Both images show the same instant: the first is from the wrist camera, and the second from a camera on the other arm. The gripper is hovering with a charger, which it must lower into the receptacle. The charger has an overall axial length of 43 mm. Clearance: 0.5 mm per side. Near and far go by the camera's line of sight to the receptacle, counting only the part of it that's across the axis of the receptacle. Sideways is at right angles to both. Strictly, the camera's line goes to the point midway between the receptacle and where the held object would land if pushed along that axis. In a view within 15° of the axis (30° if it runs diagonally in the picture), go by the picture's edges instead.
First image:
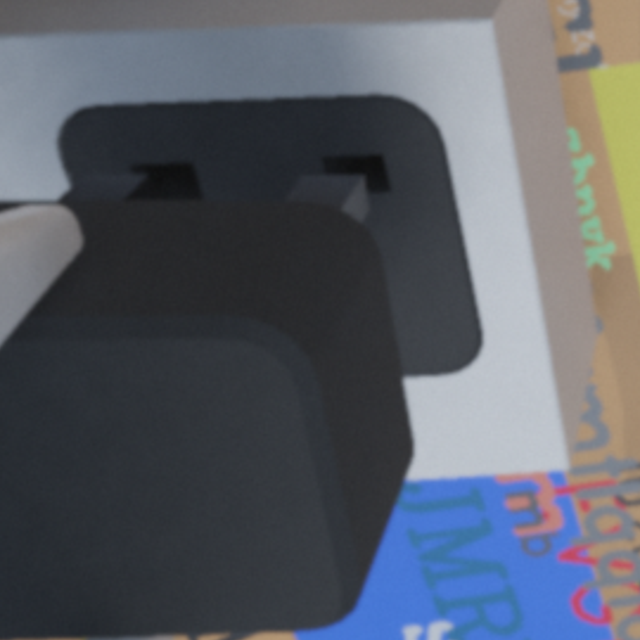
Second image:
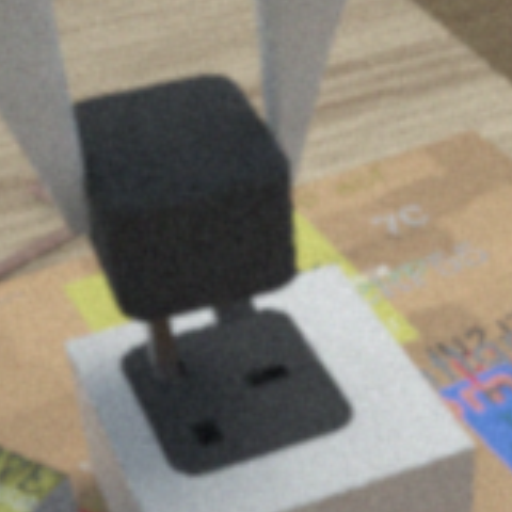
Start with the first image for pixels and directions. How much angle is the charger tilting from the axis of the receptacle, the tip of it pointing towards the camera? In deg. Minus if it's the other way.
0.0

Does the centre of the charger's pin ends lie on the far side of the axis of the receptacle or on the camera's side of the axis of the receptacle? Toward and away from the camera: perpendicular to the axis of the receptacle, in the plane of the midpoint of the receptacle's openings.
Camera's side

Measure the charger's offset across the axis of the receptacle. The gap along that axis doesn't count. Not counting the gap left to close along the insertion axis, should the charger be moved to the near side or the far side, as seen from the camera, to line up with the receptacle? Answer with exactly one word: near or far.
far

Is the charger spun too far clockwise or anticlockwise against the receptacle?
clockwise

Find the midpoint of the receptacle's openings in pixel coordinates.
[282, 249]

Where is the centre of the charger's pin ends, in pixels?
[249, 268]

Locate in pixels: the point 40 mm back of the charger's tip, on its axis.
[101, 476]

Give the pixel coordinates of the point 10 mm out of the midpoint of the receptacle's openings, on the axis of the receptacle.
[257, 286]

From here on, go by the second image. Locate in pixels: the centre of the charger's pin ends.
[197, 326]

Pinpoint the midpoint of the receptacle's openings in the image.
[233, 386]

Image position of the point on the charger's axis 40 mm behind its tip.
[174, 149]

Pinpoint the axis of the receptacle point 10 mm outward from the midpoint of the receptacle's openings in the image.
[229, 348]

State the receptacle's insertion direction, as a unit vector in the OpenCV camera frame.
[0.03, 0.75, 0.66]

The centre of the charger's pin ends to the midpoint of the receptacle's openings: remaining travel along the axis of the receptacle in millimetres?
15.8 mm

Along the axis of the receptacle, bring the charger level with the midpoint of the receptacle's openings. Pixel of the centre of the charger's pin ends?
[206, 386]

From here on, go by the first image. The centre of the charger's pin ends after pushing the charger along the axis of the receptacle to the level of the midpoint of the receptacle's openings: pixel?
[291, 210]
